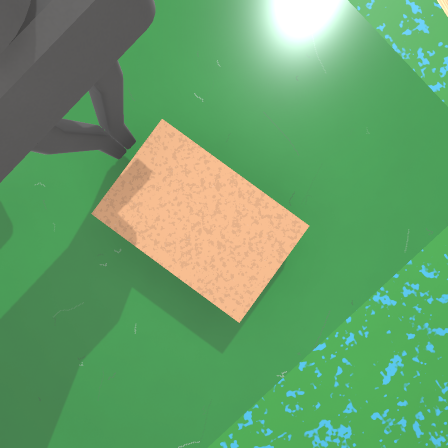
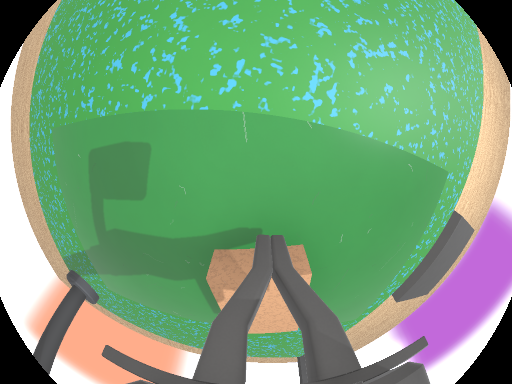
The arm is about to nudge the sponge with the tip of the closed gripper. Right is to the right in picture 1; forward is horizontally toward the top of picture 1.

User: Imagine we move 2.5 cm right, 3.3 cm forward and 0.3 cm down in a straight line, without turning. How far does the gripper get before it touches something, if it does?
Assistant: All the way
